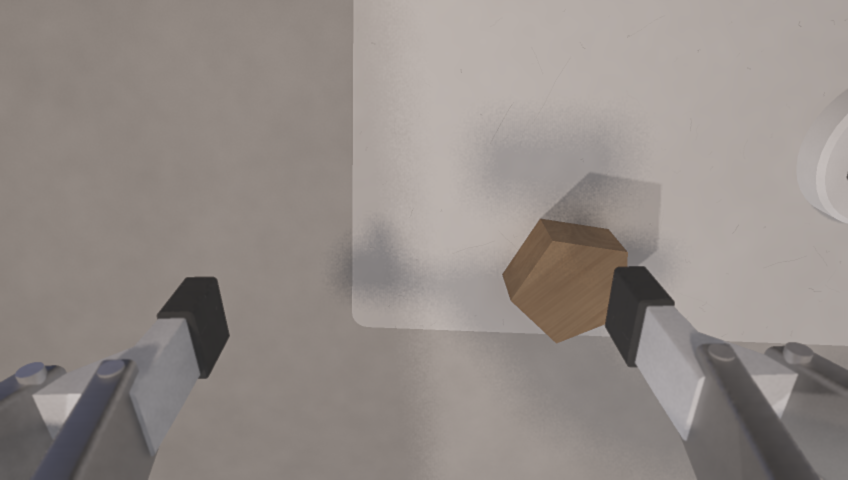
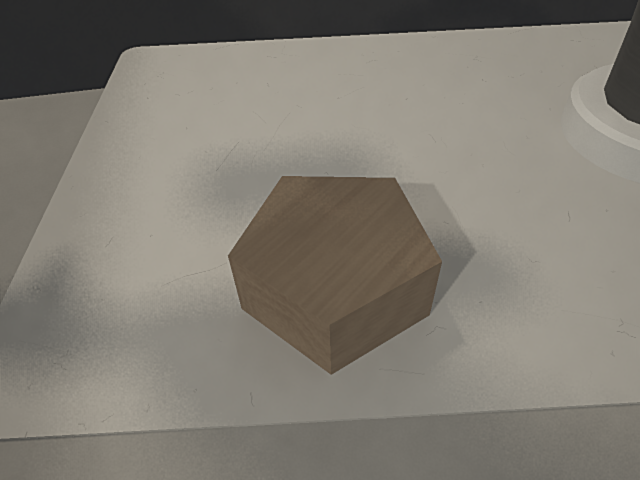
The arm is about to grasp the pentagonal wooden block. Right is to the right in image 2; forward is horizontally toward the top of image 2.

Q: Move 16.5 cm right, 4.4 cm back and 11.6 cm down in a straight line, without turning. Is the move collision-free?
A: Yes
